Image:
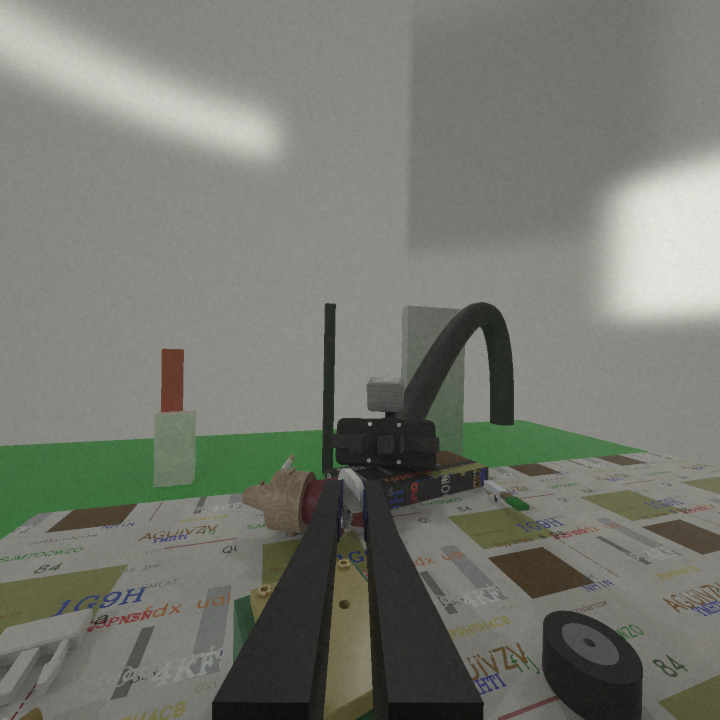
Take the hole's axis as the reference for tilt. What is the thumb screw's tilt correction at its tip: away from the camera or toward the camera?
The tip needs 8° toward the camera.
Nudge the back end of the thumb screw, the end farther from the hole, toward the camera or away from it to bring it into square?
Away from it
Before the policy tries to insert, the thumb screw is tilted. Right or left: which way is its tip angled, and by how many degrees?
Left, 6 degrees
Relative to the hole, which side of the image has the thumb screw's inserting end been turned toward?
Left
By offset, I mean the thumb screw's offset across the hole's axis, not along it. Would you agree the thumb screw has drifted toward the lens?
Yes
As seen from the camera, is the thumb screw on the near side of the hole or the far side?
near
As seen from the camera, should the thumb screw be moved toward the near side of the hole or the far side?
far
